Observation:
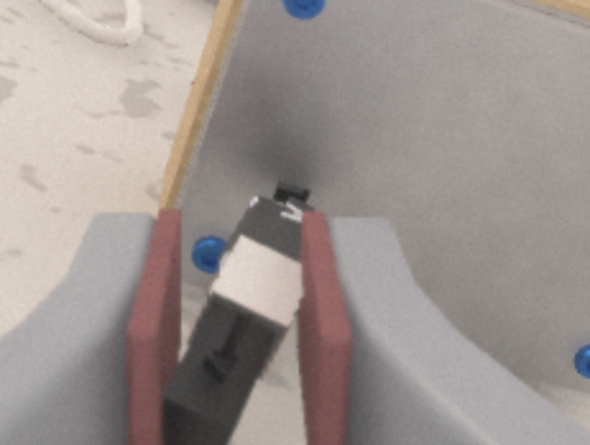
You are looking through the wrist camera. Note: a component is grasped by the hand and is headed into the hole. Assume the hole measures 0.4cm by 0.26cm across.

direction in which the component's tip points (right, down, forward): [0.25, -0.40, 0.88]
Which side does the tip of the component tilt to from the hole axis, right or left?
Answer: right
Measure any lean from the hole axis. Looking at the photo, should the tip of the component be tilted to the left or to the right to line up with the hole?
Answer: To the left.
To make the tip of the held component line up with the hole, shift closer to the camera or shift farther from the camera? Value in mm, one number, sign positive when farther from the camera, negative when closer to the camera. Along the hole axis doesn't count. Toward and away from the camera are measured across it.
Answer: -1
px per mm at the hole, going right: 8.2
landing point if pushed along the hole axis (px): (299, 200)
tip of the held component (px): (299, 209)
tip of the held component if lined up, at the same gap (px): (291, 204)
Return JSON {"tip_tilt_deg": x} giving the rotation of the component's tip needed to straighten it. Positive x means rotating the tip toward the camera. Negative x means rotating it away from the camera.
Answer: {"tip_tilt_deg": 5.2}
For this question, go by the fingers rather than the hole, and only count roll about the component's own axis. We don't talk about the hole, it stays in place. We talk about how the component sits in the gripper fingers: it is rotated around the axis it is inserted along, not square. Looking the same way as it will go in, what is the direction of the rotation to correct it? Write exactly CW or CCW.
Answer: CCW
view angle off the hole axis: 28.6°
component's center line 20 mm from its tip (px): (260, 288)
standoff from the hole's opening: 2 mm
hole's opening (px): (291, 195)
